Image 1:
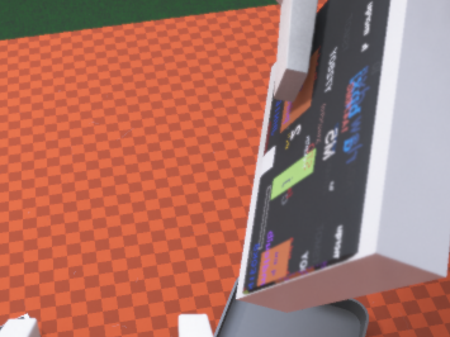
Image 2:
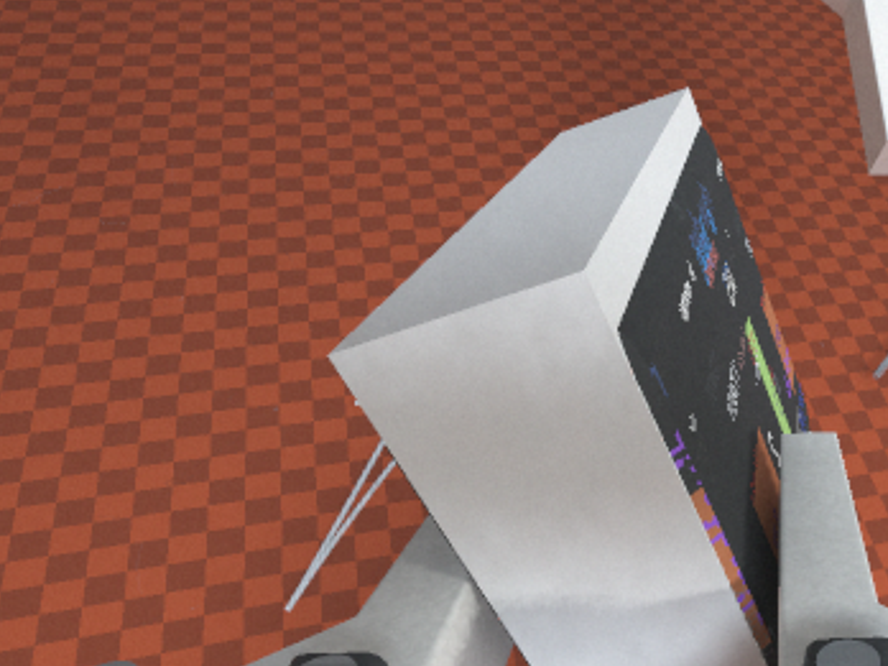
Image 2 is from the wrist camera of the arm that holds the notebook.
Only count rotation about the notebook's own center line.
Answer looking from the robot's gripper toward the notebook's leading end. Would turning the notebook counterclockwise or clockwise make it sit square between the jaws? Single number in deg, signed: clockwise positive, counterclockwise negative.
17
